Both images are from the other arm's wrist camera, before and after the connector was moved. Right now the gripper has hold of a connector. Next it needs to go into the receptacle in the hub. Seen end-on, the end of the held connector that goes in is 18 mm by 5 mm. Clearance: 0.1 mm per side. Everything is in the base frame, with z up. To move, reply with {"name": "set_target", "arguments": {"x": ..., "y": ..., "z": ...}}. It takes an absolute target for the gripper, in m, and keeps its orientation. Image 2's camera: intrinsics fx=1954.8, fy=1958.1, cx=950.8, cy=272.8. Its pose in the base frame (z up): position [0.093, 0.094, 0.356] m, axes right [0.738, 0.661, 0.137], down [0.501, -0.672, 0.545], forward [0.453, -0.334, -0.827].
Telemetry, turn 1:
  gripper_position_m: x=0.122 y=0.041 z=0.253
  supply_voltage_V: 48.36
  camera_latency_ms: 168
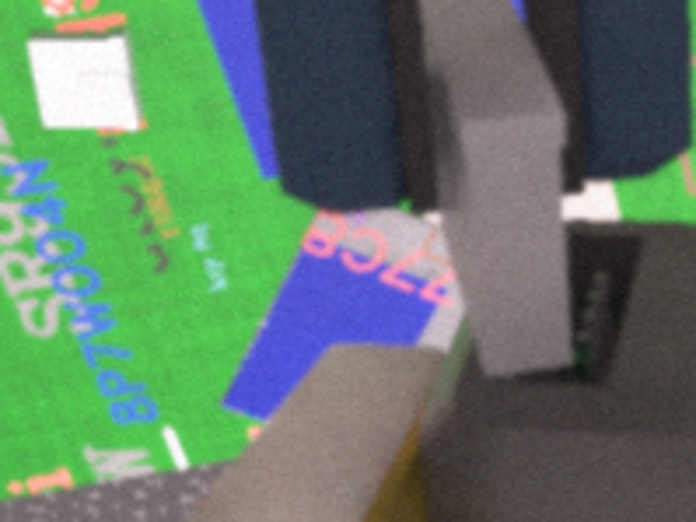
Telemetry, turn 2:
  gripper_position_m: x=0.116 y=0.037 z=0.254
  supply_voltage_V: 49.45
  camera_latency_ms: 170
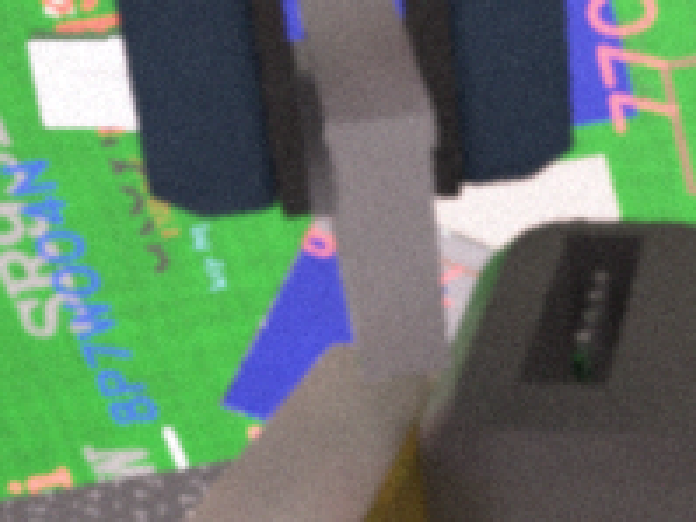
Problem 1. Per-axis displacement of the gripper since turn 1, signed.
x=-0.006 y=-0.004 z=0.001
